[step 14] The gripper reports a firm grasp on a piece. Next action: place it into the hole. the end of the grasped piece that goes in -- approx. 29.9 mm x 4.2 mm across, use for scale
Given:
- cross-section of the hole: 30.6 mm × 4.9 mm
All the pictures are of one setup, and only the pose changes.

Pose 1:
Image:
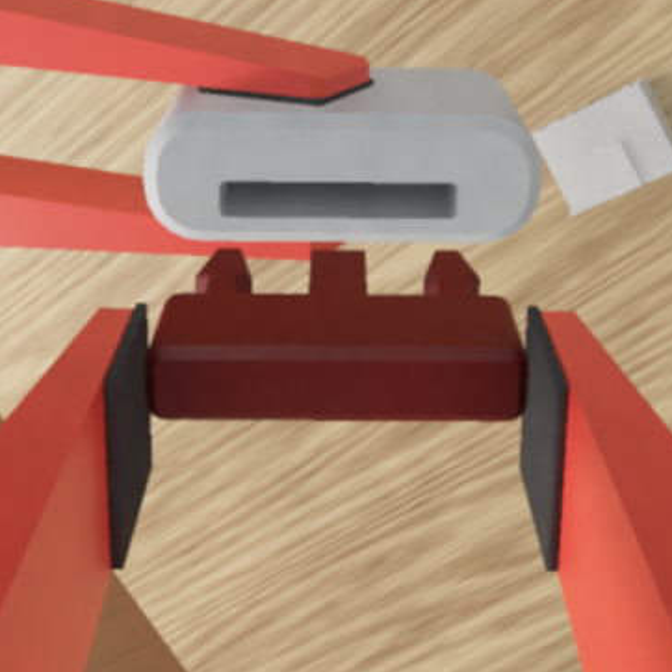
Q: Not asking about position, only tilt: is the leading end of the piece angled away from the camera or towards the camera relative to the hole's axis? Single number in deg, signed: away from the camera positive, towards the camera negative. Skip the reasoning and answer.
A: 0
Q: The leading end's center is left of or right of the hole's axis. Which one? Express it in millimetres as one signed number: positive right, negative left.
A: 0

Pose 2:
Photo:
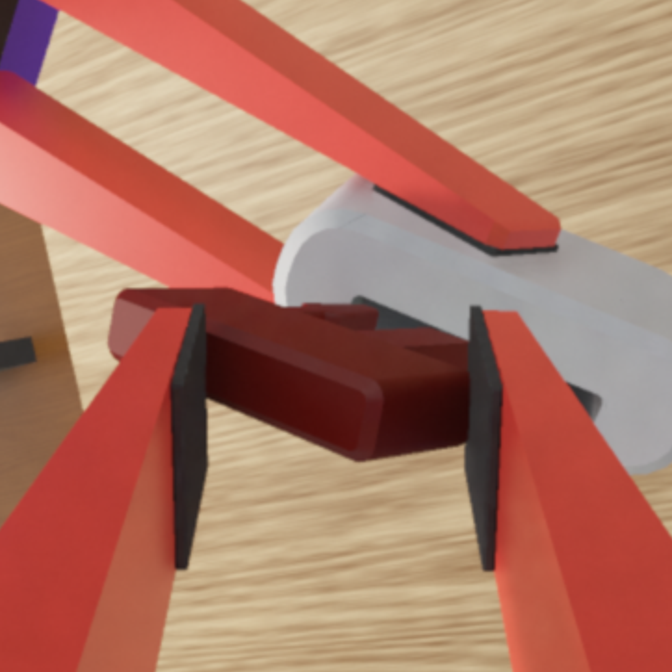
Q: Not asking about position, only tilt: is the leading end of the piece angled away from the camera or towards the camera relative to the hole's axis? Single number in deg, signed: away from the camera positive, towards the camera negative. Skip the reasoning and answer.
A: 1
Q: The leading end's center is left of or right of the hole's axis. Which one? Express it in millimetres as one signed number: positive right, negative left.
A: -3

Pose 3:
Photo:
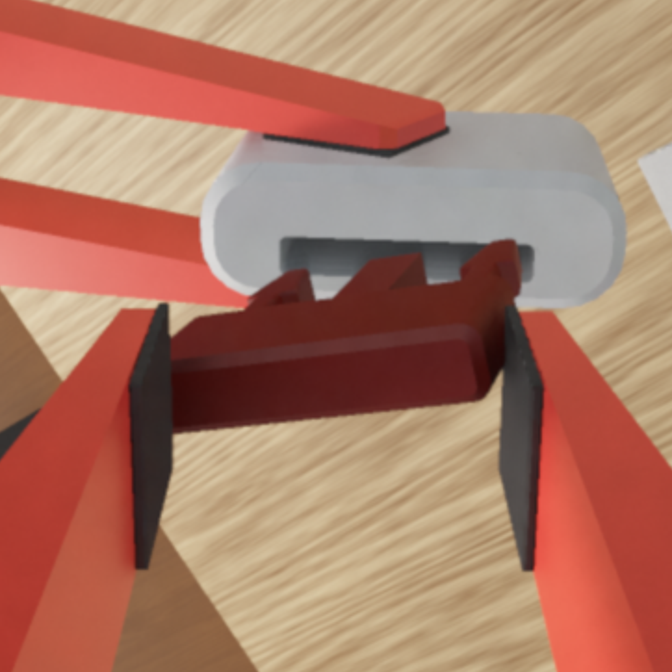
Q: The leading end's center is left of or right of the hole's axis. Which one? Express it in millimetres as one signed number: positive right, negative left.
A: 0
